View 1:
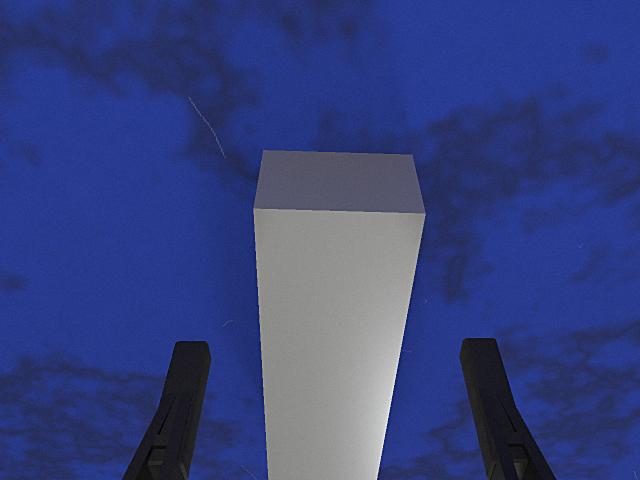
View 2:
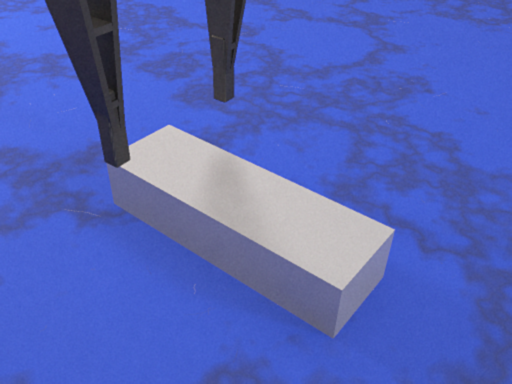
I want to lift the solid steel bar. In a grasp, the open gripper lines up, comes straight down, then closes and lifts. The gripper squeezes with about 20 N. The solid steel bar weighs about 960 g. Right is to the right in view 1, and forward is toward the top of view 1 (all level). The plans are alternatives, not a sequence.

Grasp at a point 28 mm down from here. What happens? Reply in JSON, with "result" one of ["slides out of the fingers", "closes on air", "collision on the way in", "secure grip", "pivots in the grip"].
{"result": "pivots in the grip"}

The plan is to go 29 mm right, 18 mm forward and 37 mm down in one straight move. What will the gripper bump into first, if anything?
The solid steel bar

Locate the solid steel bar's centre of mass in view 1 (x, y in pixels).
[328, 344]

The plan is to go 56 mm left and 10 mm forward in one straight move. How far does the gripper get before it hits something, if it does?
All the way

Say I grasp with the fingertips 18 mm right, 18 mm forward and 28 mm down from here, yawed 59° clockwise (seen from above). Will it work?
No.

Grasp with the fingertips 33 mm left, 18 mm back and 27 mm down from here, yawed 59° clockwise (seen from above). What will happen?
A finger hits the solid steel bar on the way in.

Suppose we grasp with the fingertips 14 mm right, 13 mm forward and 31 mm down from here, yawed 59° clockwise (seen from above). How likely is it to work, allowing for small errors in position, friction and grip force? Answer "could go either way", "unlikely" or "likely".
unlikely

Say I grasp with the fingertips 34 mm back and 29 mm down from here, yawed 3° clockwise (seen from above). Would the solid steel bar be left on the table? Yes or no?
No

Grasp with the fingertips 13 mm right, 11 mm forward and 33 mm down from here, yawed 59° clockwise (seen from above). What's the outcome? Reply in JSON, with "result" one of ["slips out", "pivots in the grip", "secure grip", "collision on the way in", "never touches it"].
{"result": "slips out"}

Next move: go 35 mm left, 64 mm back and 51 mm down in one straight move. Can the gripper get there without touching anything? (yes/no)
no

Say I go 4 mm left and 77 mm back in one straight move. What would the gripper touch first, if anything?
Nothing

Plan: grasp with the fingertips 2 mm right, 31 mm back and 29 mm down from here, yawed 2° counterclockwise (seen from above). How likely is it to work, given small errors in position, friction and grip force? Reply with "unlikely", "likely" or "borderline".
likely

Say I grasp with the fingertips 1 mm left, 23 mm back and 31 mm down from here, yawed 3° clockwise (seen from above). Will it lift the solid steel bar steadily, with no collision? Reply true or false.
true

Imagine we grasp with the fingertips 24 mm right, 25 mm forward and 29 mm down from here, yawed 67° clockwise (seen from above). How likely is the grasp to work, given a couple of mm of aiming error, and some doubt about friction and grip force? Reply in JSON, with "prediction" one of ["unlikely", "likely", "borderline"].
{"prediction": "unlikely"}
